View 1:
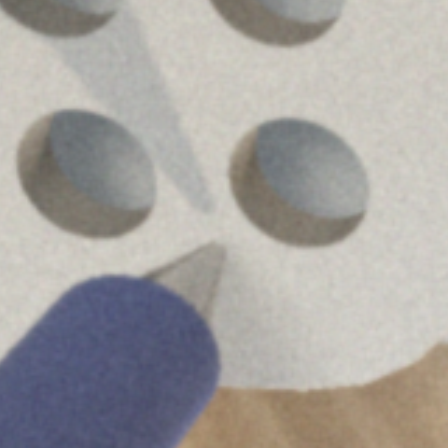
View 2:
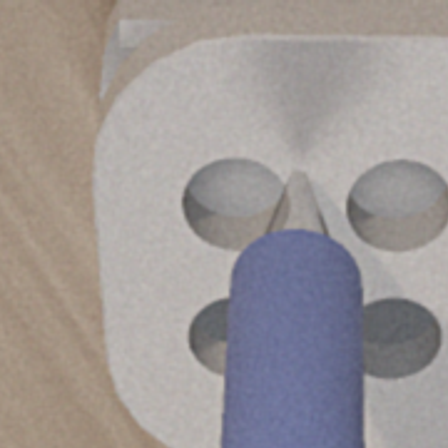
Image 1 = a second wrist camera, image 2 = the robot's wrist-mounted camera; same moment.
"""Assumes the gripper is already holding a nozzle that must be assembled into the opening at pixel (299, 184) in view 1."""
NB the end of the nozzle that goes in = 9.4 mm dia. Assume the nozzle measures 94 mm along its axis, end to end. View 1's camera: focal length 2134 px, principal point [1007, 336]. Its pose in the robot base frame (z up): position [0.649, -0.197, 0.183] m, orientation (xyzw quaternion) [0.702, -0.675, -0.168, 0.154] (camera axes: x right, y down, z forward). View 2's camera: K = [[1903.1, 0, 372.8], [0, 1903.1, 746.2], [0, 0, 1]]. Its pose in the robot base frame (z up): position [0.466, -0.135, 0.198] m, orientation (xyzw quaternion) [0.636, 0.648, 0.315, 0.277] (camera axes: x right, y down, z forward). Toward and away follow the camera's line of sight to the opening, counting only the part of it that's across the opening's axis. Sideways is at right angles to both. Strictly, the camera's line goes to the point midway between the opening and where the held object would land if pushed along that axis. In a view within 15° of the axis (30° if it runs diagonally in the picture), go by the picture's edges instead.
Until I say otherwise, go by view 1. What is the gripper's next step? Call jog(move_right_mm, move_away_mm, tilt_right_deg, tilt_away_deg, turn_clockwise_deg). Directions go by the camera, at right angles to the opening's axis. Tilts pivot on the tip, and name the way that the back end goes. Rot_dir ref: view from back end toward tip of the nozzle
jog(1.4, -8.2, -1, 1, 0)
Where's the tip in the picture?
[215, 251]
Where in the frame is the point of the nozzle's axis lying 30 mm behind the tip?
[69, 430]
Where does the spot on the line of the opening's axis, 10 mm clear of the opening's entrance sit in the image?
[256, 233]
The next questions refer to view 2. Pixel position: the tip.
[298, 178]
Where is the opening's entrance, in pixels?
[236, 205]
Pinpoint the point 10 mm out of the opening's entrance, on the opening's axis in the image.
[235, 261]
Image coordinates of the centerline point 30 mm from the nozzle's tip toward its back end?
[294, 361]
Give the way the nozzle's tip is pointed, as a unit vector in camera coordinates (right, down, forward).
[-0.01, -0.76, 0.65]
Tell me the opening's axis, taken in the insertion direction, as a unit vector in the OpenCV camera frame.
[-0.04, -0.76, 0.65]
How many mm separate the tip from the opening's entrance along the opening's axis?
2.7 mm
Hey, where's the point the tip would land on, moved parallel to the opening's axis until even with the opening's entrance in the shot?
[298, 163]
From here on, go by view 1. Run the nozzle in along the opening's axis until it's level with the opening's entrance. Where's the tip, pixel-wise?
[227, 238]
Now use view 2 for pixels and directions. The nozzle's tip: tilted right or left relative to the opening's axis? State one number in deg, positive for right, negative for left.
2
